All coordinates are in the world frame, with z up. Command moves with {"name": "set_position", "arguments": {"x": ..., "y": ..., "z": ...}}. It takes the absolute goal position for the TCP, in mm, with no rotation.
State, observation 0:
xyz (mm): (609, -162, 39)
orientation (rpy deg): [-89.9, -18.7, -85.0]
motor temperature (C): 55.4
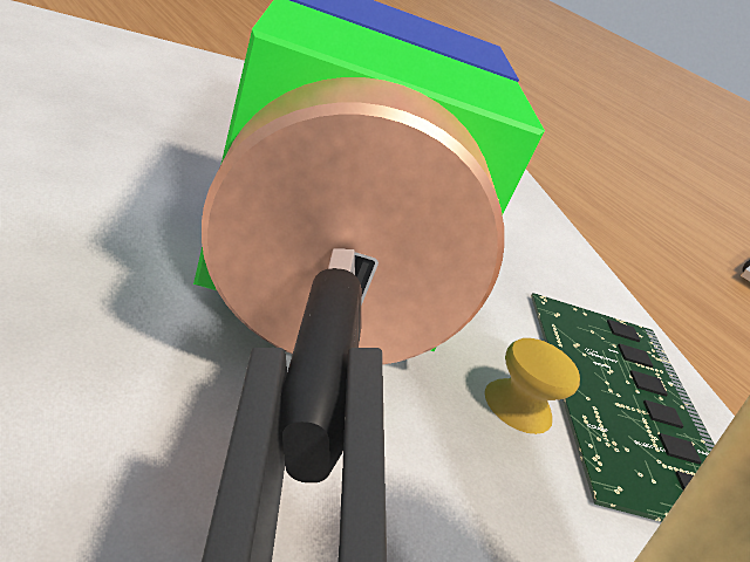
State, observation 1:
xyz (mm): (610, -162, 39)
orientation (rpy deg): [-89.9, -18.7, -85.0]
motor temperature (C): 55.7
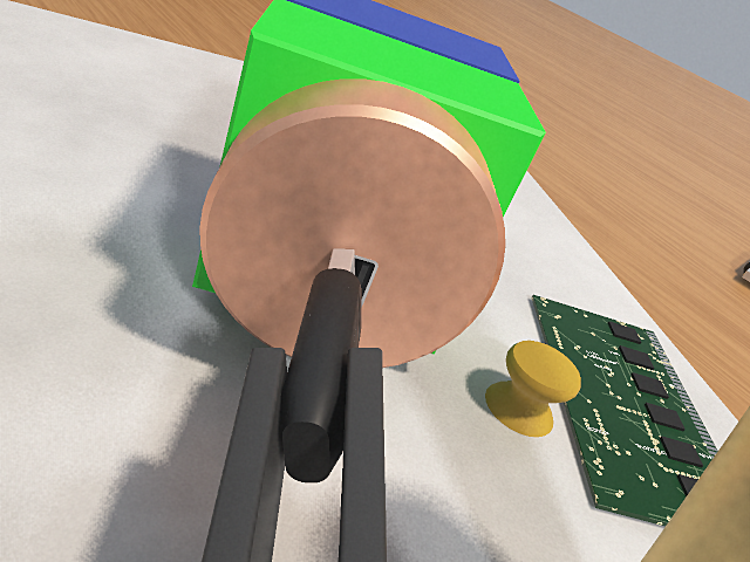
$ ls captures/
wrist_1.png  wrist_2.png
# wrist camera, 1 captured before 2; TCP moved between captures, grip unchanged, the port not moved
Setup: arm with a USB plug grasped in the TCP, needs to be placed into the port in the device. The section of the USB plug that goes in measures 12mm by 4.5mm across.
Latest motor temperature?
55.7 C
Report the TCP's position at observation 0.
(609, -162, 39)
